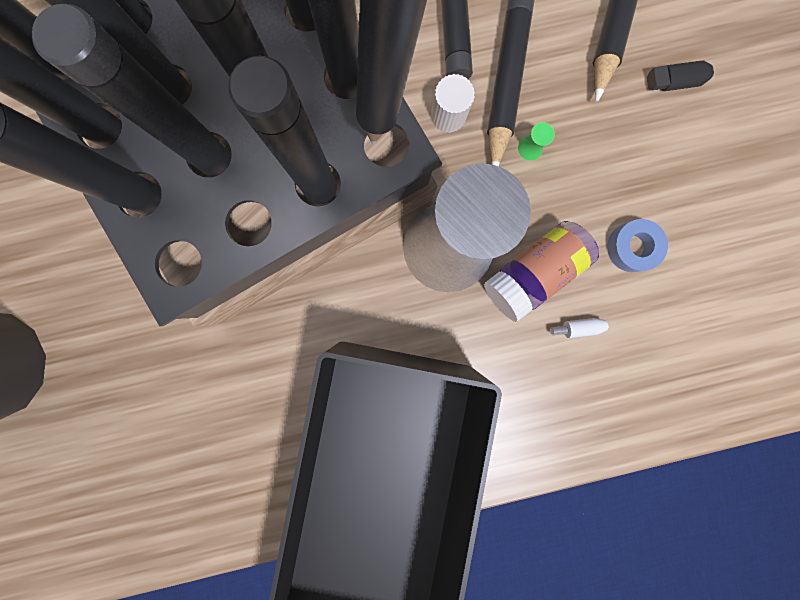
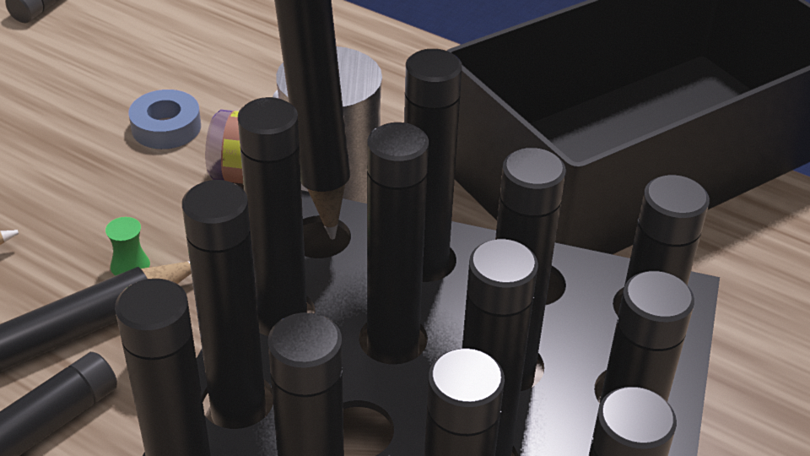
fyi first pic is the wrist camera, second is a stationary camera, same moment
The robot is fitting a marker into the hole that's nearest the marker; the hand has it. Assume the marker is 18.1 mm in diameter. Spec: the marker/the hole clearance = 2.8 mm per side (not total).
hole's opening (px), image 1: x=386, y=144
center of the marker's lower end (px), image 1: x=372, y=142
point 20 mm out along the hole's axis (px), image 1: x=385, y=125
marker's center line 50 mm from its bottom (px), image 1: x=381, y=83
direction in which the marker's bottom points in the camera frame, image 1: [-0.12, 0.03, 0.99]
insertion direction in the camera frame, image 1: [-0.01, 0.02, 1.00]
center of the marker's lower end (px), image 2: x=332, y=237
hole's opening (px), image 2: x=319, y=236
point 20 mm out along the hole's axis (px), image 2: x=318, y=196
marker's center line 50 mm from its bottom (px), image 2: x=318, y=124
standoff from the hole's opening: 3.7 mm
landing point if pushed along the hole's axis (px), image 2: x=332, y=245
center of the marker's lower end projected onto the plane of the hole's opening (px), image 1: x=373, y=145

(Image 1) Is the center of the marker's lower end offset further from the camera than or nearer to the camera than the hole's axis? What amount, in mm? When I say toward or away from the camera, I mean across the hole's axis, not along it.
nearer, 0.2 mm

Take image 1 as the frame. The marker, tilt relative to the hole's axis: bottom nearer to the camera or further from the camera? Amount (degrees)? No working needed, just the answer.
0 degrees

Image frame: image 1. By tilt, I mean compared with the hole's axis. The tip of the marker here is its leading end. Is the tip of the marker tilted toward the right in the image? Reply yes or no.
no

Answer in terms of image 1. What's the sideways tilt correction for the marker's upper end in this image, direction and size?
Left, 6°

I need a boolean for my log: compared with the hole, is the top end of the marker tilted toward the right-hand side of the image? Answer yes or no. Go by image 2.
no

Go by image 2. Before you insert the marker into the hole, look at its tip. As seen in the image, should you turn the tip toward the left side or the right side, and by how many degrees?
The left side, 4 degrees
